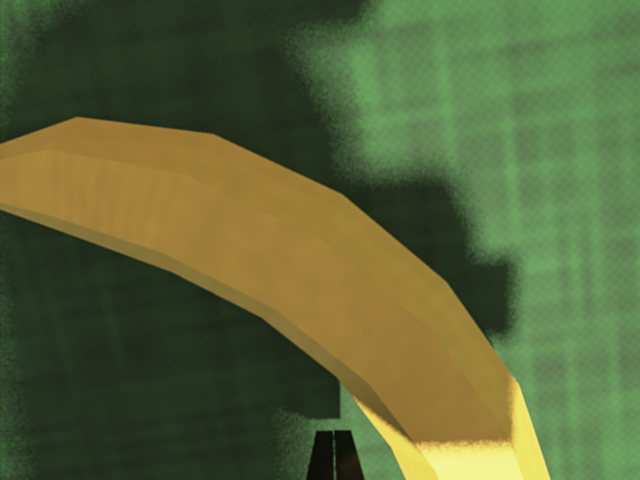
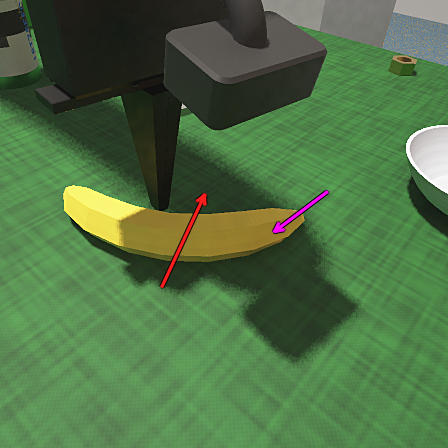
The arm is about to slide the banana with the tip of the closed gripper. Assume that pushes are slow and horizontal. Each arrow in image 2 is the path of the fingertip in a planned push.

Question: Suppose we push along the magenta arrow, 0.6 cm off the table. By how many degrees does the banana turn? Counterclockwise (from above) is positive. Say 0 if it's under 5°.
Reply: -9
